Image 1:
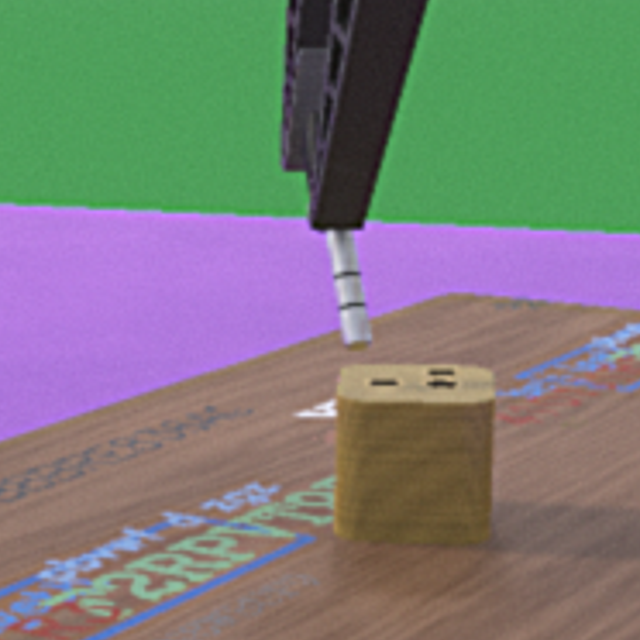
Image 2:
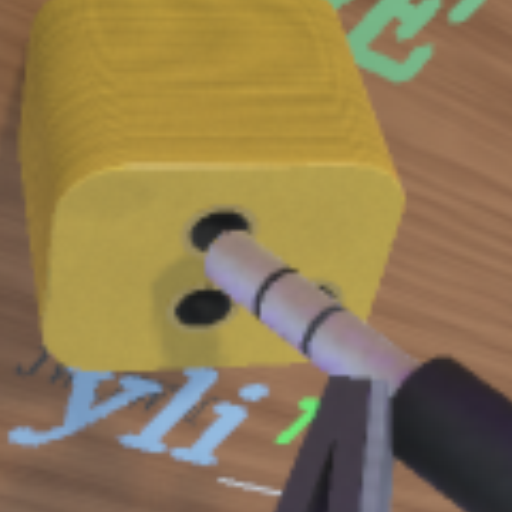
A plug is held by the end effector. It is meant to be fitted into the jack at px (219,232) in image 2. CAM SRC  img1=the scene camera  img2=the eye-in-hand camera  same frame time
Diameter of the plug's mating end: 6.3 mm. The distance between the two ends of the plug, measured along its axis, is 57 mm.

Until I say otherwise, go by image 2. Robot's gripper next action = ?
Swing the plug's back end 29 degrees left and 3 degrees to the far side, pivoting on its leading end. Shift the plug 6.2 mm to the far side. Then guide it straight in.
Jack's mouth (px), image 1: (384, 382)
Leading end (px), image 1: (358, 348)
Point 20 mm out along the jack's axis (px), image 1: (386, 296)
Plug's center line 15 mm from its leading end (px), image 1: (348, 286)
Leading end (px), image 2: (222, 251)
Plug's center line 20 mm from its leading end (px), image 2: (348, 350)
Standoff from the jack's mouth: 8.4 mm
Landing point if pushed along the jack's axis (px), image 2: (208, 195)
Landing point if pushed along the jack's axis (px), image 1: (358, 384)

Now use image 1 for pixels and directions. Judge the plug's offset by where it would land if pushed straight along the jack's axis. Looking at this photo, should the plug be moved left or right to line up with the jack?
It should be moved right.

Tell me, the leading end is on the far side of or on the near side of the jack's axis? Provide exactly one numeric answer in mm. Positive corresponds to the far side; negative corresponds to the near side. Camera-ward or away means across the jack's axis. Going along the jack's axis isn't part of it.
-2.1
